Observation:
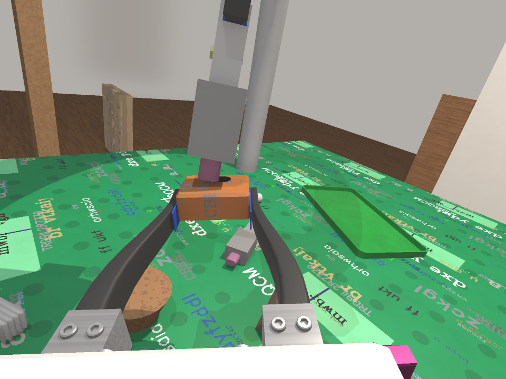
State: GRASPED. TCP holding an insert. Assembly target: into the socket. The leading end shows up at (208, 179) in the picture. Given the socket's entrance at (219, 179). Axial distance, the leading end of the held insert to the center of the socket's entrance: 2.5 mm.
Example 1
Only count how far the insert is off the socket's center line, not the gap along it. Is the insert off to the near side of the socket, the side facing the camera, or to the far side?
near

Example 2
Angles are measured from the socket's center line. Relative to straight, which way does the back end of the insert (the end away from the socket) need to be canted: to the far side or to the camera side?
Camera side

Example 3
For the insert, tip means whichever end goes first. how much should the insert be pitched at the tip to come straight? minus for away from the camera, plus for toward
-7°

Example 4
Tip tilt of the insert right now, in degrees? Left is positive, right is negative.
+13°

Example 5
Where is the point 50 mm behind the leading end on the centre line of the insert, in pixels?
(222, 93)

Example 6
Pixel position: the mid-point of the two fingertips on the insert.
(234, 26)

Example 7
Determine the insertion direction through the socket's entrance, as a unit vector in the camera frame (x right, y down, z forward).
[0.01, 0.91, 0.41]

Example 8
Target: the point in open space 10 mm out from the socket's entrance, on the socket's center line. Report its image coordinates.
(218, 164)

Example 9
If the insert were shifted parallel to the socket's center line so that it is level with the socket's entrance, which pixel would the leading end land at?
(208, 183)

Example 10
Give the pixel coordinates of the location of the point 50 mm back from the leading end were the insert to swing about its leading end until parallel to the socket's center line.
(201, 92)
